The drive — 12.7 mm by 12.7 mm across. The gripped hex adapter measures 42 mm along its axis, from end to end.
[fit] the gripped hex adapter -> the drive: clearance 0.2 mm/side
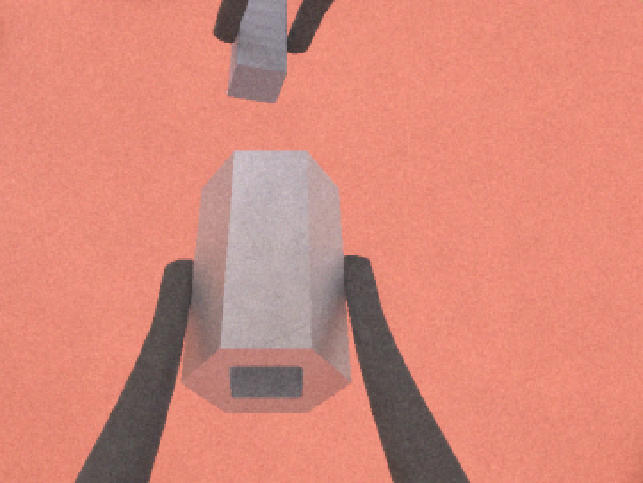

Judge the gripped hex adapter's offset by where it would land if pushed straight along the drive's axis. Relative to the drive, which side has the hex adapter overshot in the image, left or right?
Right
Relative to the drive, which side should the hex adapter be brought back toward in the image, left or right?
Left
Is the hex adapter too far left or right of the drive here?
right
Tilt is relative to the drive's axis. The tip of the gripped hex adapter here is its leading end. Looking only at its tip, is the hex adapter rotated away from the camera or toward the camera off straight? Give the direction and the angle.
Away from the camera, 4°
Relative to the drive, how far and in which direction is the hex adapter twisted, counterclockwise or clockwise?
It's twisted 13° counterclockwise.
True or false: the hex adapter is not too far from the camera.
False
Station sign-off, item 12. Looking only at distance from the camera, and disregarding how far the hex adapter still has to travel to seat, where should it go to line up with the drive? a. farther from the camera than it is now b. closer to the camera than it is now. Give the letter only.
b
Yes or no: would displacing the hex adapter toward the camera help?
Yes
